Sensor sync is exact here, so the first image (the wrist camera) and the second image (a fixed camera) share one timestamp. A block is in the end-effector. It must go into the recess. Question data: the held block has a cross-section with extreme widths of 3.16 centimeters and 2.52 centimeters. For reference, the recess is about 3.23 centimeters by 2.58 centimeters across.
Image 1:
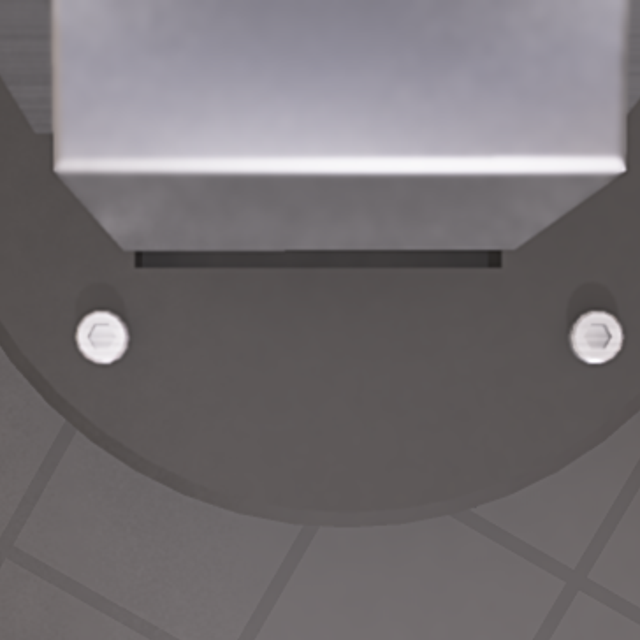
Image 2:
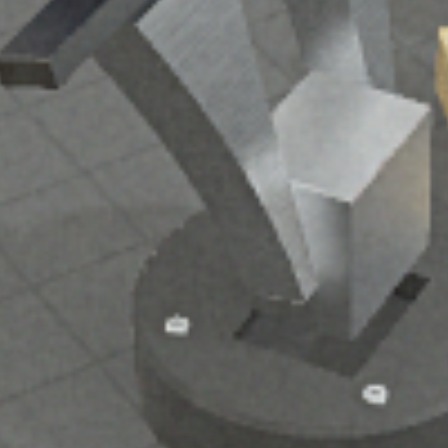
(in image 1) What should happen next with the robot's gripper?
It's lined up and straight, so push it straight in.
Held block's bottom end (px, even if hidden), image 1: (318, 92)
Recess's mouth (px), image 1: (318, 118)
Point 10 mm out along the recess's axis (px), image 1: (323, 87)
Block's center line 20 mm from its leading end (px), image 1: (329, 14)
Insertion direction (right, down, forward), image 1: [0.00, -0.07, 1.00]
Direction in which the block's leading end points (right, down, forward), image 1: [0.01, -0.08, 1.00]
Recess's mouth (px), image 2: (332, 307)
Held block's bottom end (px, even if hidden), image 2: (331, 274)
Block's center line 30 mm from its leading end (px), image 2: (330, 149)
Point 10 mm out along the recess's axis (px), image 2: (331, 267)
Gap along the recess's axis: 8.4 mm
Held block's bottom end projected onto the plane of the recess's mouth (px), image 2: (331, 308)
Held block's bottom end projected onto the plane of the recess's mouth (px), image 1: (315, 118)
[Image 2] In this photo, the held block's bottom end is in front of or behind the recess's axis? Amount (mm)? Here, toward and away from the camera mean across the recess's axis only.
In front, 0.2 mm
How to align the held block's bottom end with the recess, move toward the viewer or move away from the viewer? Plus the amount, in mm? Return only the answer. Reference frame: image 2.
Away, 0.2 mm
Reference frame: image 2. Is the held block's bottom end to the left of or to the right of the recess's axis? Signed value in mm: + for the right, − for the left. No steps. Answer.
-0.1
